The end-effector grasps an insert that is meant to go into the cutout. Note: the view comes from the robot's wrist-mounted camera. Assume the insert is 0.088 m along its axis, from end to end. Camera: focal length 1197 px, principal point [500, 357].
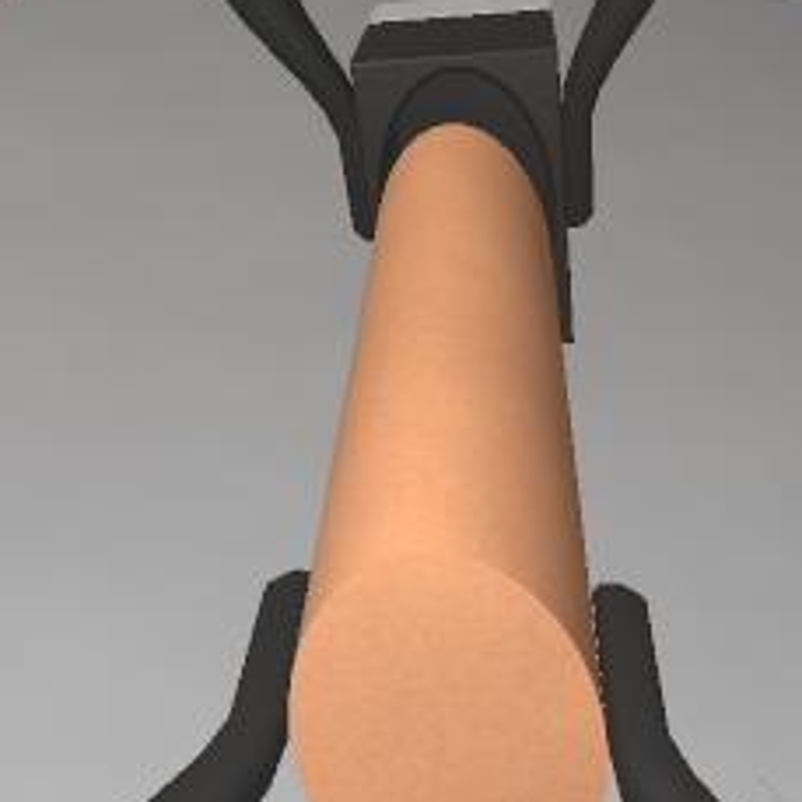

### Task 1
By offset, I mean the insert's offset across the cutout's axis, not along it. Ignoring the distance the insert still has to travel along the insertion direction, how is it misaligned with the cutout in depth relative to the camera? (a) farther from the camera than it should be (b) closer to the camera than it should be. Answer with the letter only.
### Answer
a
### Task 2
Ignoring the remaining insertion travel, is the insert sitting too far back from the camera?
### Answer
Yes.
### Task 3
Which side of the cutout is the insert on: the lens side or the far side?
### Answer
the far side
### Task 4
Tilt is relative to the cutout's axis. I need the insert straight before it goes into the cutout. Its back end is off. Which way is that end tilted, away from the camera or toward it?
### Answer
Away from the camera.
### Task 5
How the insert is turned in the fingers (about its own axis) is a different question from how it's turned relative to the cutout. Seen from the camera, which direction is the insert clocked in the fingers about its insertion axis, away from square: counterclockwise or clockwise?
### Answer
counterclockwise
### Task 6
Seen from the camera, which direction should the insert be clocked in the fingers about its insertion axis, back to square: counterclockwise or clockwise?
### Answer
clockwise
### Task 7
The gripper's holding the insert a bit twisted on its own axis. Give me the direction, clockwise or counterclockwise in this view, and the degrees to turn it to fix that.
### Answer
Clockwise, 9°
